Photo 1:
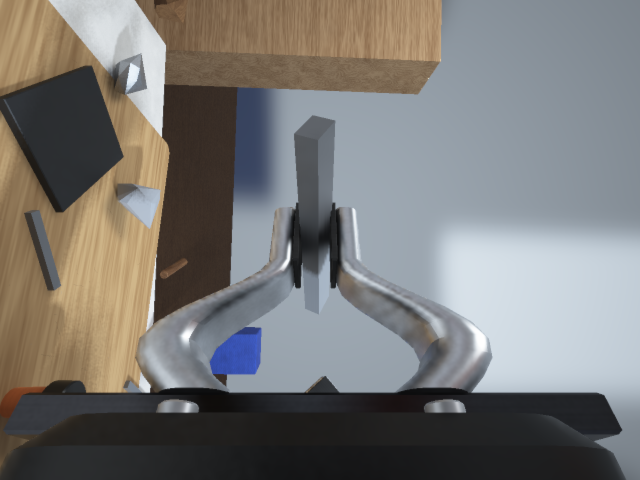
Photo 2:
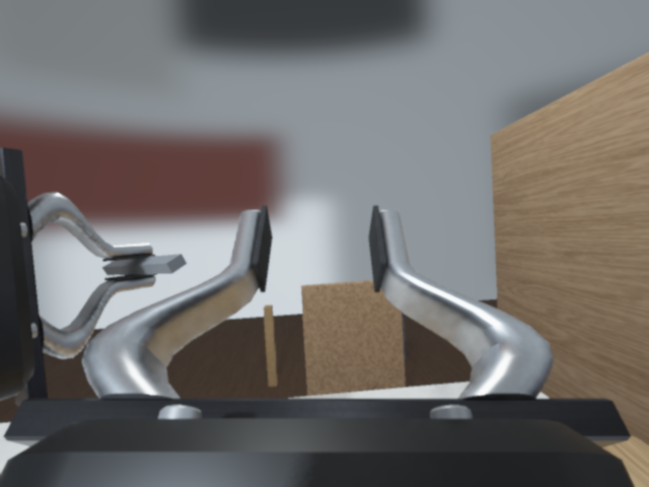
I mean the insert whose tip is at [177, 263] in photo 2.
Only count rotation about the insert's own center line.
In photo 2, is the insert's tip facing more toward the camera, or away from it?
toward
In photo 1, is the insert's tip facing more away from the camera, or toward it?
away
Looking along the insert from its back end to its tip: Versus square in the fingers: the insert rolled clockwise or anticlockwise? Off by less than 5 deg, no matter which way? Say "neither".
clockwise
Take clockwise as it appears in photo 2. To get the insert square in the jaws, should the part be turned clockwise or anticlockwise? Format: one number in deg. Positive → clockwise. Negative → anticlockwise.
25
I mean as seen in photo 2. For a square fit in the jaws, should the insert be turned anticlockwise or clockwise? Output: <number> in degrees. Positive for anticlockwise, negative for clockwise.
-25
